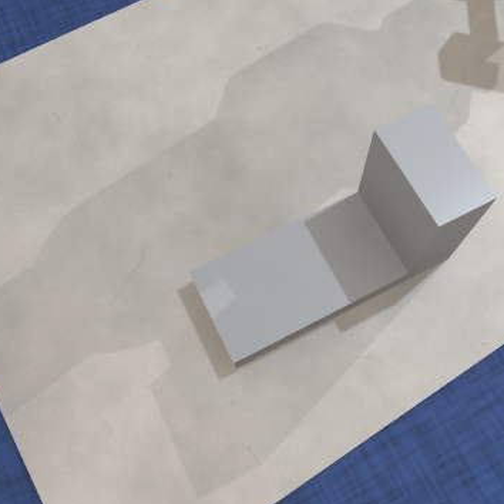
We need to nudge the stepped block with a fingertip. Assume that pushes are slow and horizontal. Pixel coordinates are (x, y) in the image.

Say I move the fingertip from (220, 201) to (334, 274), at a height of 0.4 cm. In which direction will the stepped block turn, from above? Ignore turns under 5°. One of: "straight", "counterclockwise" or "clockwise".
counterclockwise
